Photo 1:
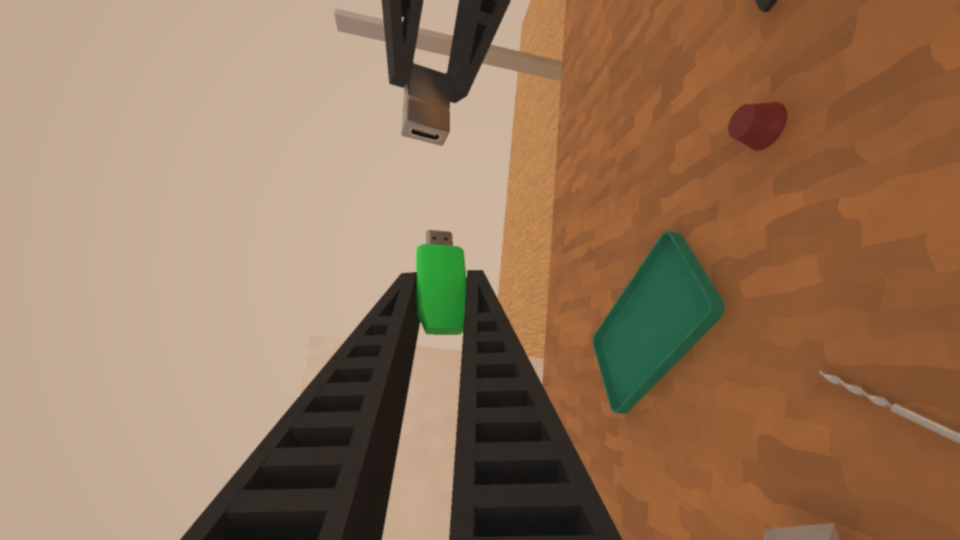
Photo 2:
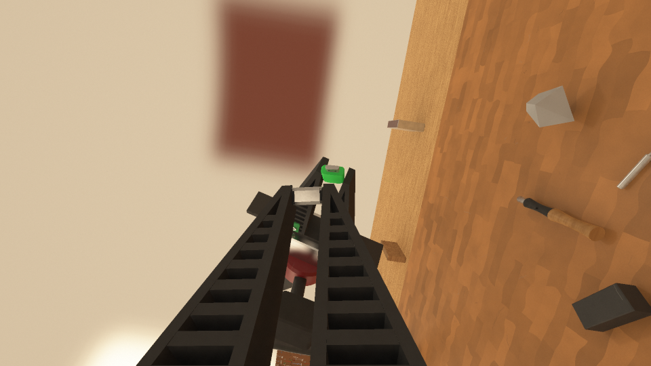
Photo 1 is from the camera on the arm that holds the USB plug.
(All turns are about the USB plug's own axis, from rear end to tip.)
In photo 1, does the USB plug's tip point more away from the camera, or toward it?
away
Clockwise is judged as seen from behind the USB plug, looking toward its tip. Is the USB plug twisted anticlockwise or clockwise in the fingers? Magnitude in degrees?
clockwise, 17°
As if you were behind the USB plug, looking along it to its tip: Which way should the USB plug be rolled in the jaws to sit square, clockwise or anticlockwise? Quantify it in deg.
anticlockwise, 17°
